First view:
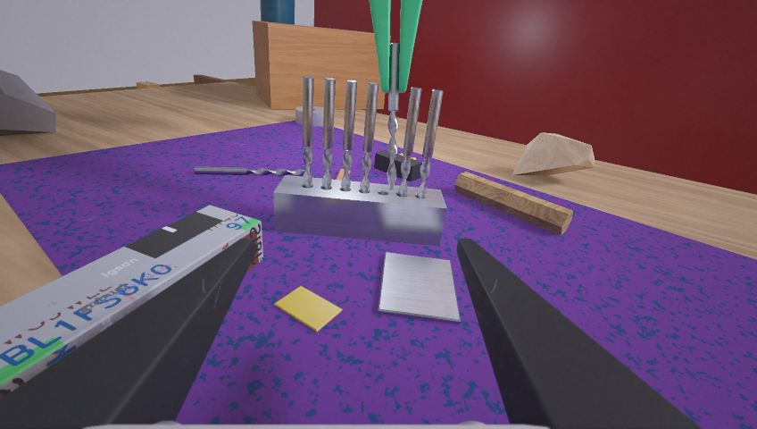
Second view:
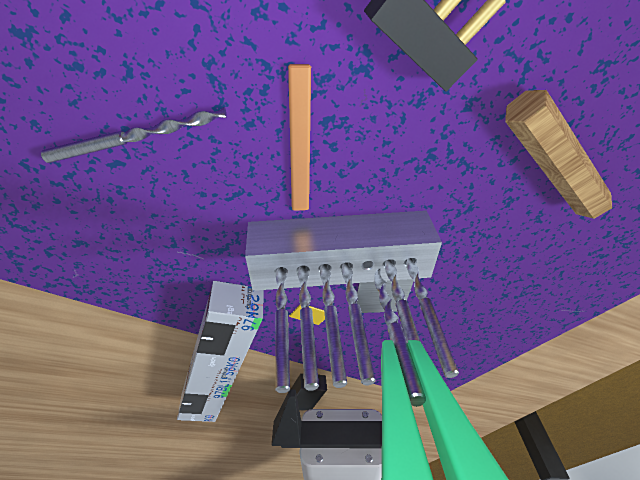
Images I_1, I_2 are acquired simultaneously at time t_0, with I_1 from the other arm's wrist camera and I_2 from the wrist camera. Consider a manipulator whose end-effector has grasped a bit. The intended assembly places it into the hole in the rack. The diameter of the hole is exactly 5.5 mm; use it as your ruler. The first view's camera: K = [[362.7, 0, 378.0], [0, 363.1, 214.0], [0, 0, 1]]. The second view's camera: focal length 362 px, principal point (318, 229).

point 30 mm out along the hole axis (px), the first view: (389, 138)
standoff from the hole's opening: 3.1 mm
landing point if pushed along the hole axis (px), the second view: (376, 267)
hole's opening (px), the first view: (383, 192)
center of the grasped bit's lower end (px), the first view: (391, 189)
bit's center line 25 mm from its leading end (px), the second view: (386, 303)
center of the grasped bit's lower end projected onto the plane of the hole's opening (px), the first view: (390, 195)
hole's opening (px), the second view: (367, 265)
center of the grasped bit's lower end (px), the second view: (377, 272)

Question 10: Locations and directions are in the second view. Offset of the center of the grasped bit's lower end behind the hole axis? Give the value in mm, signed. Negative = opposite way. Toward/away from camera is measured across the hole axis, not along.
3.2

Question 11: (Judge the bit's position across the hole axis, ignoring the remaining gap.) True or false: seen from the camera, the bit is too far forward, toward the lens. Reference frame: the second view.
False
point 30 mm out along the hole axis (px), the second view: (381, 319)

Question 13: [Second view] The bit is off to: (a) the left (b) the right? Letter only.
b

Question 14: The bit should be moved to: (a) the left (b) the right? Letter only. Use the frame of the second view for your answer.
a

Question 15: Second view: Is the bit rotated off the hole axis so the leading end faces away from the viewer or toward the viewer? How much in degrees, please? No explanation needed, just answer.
21° away

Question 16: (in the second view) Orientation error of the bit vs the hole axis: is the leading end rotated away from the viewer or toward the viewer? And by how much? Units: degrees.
21° away
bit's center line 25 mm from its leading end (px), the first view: (392, 142)
